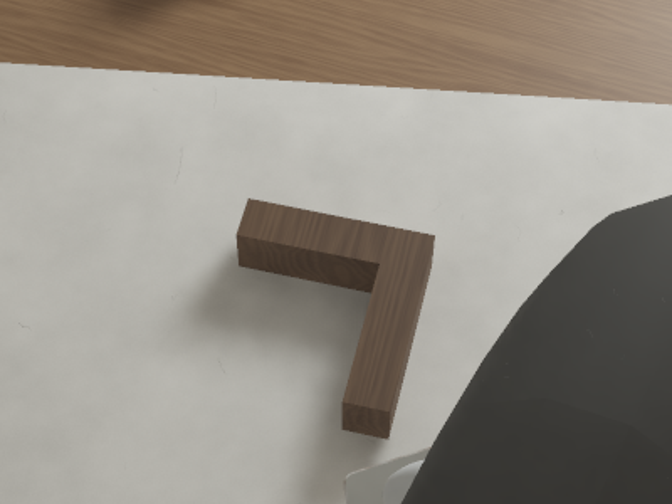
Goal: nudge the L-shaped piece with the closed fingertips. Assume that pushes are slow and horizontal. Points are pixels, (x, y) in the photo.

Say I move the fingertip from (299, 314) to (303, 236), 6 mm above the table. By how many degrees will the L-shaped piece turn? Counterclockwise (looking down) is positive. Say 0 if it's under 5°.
-26
